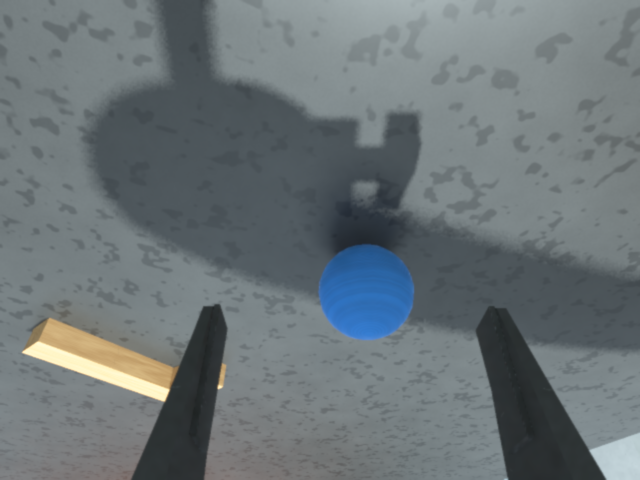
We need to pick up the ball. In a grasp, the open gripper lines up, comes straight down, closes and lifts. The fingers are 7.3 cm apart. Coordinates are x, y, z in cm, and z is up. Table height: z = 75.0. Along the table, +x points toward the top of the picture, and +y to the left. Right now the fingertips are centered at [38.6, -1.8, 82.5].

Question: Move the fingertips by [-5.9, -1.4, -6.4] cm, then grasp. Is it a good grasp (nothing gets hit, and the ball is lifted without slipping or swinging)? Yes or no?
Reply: Yes

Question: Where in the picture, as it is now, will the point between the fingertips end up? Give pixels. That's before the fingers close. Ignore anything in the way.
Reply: [367, 265]

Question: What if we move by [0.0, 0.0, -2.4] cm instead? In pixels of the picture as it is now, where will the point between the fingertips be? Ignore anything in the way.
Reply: [349, 252]

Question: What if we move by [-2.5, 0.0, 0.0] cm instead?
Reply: [348, 357]

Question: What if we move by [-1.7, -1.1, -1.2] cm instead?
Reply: [381, 310]

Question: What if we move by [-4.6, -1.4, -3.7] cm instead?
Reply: [375, 297]
